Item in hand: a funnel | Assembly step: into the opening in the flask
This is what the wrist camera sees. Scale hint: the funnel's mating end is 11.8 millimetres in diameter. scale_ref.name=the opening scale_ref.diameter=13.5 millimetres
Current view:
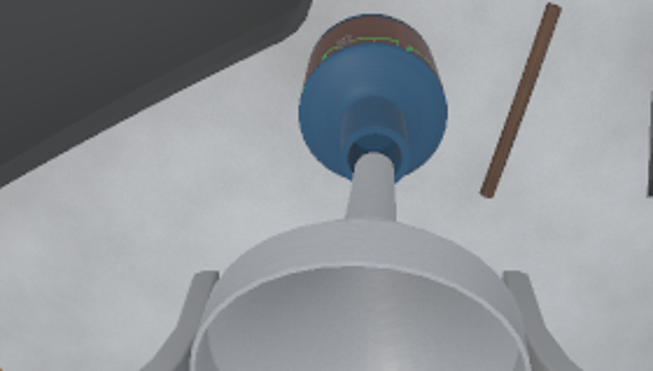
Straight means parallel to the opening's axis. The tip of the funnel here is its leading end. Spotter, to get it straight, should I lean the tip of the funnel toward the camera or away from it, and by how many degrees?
Away from the camera, 4°

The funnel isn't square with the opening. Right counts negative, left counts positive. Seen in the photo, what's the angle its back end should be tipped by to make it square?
-3°

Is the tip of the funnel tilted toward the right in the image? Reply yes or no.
yes

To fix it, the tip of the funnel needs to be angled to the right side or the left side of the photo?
It needs to be angled to the left side.

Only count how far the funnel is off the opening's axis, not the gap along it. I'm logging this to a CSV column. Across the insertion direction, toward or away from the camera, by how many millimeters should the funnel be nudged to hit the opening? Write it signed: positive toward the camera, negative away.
1.8

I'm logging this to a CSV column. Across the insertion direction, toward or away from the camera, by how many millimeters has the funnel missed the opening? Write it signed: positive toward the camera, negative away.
-1.8
